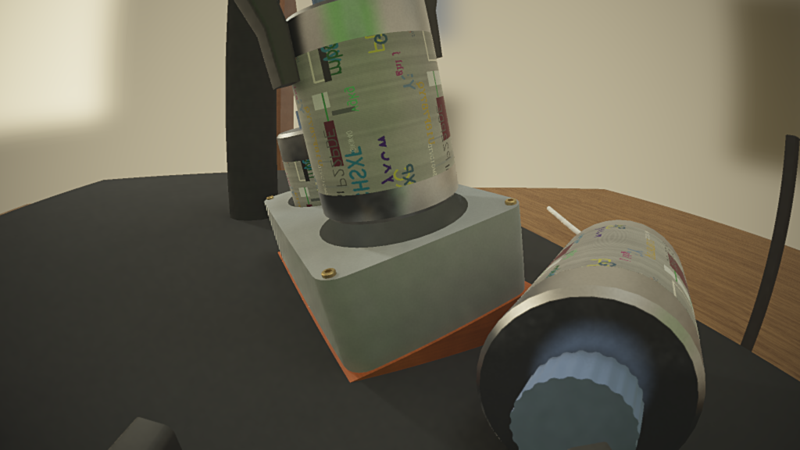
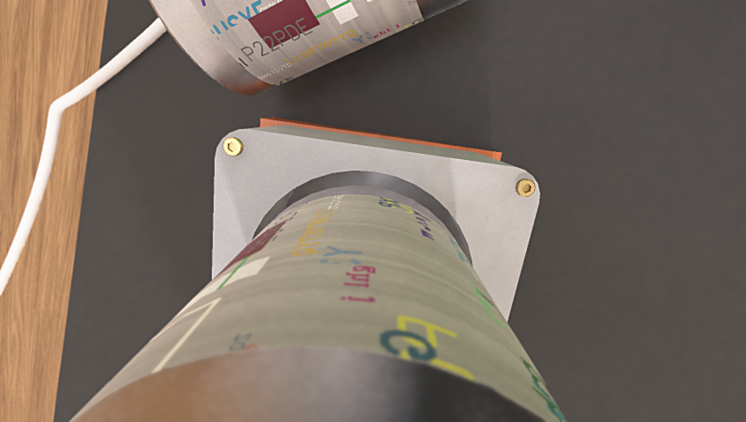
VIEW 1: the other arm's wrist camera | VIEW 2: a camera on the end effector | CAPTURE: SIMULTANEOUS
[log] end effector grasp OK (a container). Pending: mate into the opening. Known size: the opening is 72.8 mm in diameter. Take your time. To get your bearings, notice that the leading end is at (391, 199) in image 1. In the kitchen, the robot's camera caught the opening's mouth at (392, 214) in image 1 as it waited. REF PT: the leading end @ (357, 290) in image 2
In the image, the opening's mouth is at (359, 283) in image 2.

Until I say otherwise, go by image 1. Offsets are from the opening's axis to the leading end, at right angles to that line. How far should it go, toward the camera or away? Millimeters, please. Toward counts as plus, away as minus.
-1.4 mm
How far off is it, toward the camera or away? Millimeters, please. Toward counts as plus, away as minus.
+1.4 mm
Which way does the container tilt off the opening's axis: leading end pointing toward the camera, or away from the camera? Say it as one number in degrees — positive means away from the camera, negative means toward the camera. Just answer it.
0
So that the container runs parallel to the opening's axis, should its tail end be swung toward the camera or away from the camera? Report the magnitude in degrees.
0 degrees
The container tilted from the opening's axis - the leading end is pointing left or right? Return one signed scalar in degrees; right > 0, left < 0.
0
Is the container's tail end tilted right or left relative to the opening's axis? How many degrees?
0 degrees
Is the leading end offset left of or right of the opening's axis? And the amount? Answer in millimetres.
Right, 0.7 mm
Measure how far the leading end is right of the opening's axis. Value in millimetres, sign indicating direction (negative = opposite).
0.7
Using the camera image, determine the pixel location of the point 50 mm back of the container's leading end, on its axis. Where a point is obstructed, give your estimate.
(368, 94)
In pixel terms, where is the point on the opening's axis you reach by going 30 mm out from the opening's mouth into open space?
(379, 153)
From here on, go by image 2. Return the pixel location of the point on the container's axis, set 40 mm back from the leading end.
(346, 390)
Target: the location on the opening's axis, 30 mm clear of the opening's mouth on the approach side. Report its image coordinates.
(352, 340)
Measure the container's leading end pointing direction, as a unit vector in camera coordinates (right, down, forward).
[0.01, -0.26, 0.97]
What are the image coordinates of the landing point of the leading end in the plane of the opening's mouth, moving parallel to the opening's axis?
(359, 279)
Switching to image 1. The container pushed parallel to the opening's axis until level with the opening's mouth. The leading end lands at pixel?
(394, 214)
